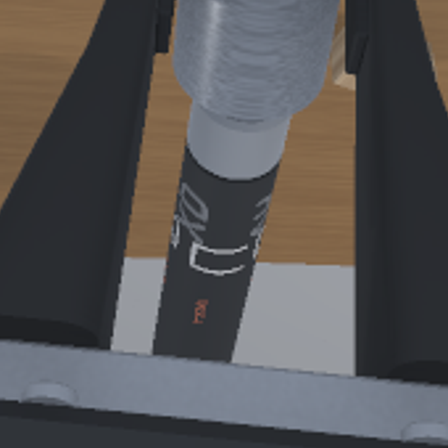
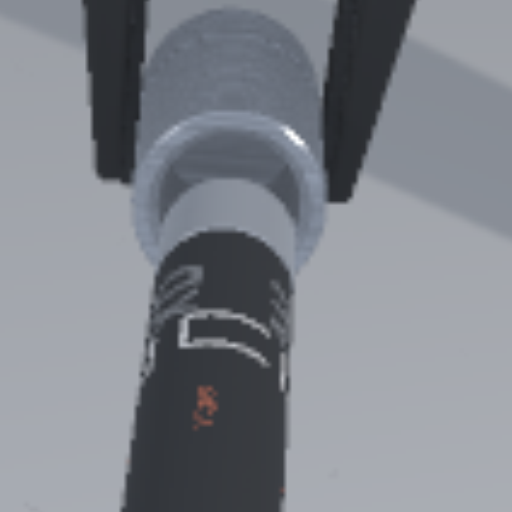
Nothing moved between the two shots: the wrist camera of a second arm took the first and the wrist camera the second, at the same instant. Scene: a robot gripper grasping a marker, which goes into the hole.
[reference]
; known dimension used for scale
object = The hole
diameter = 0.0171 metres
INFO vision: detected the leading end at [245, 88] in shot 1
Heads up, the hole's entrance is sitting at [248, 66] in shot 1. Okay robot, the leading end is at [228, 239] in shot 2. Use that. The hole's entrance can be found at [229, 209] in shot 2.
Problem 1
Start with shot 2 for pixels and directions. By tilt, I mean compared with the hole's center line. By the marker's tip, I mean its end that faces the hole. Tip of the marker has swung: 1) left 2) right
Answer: 2
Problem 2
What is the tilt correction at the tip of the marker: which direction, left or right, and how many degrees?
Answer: Left, 2°
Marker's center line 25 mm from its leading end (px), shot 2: [218, 348]
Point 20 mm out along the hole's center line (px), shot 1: [236, 156]
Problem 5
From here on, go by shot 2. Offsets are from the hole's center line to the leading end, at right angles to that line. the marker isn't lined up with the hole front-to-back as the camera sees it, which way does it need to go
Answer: forward, toward the camera
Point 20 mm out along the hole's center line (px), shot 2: [228, 285]
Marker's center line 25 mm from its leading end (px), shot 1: [225, 188]
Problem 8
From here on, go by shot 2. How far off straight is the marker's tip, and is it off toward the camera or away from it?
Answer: 3°, toward the camera
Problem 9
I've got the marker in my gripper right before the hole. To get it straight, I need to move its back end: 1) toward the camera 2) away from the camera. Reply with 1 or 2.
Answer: 1
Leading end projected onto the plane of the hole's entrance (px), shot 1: [249, 61]
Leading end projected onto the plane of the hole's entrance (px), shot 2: [228, 218]
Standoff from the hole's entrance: 5.7 mm
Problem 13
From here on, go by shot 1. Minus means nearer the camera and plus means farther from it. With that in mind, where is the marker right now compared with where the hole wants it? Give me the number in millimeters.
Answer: +1.1 mm
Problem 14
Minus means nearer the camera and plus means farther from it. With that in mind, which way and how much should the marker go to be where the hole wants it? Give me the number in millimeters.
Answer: -1.1 mm
